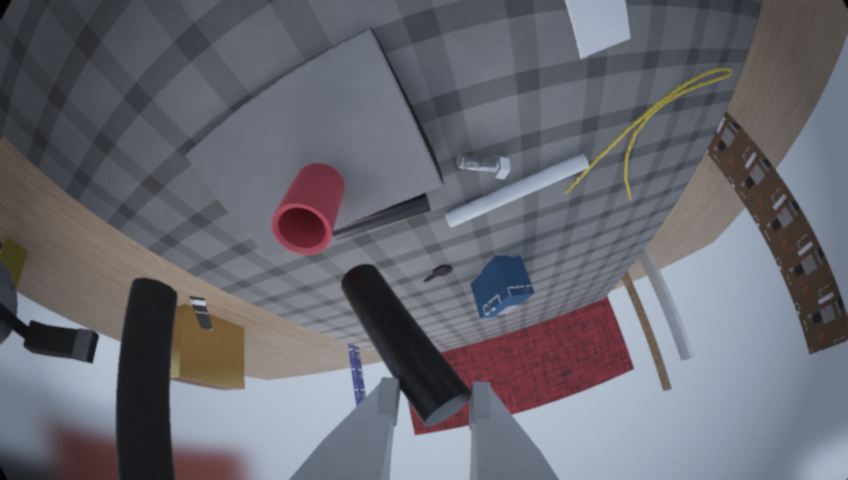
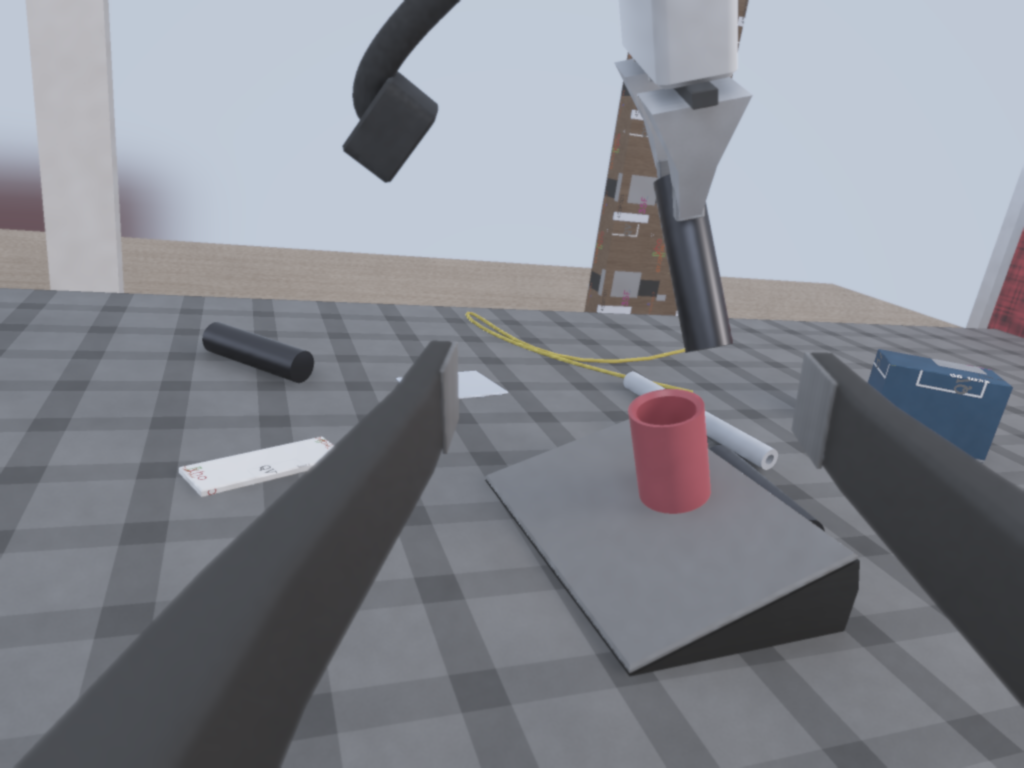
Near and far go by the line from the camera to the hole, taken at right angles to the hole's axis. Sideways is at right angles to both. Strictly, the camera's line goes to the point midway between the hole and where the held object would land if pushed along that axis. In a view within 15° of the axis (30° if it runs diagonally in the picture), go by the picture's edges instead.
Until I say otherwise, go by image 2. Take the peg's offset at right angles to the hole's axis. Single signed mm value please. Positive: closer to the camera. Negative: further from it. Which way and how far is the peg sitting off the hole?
-31.0
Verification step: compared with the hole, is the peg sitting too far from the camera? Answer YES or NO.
YES
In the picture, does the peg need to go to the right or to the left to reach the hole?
It needs to go to the left.
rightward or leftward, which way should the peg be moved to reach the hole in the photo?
leftward
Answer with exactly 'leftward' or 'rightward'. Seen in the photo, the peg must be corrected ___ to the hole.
leftward
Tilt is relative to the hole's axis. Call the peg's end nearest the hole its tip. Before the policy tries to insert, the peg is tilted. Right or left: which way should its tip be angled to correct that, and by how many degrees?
Left, 6 degrees
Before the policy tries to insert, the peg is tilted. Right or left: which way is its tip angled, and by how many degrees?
Right, 6 degrees
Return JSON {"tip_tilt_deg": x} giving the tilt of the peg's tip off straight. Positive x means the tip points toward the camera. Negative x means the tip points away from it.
{"tip_tilt_deg": 27}
